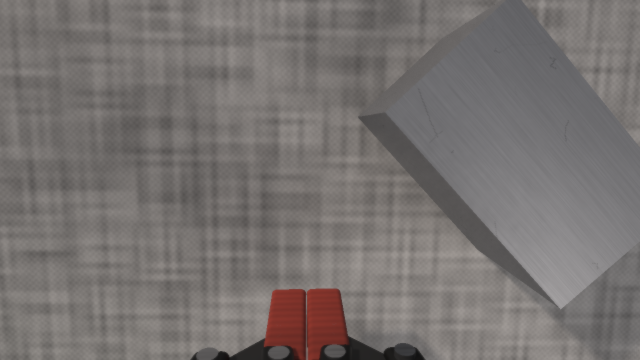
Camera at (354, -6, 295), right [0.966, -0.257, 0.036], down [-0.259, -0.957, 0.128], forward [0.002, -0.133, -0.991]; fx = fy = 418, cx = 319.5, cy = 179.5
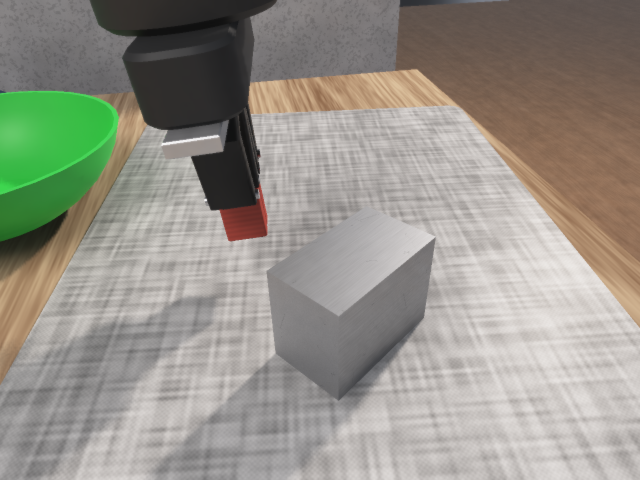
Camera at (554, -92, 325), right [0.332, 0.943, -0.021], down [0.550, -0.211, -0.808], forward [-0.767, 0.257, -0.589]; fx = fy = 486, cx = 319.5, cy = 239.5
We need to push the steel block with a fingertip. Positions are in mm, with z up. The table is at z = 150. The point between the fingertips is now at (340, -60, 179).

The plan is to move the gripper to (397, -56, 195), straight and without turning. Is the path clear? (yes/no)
no

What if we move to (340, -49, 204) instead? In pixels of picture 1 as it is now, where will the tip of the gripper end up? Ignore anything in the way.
(294, 326)

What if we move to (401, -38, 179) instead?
(493, 193)

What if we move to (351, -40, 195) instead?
(330, 264)

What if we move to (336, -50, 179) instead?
(284, 290)
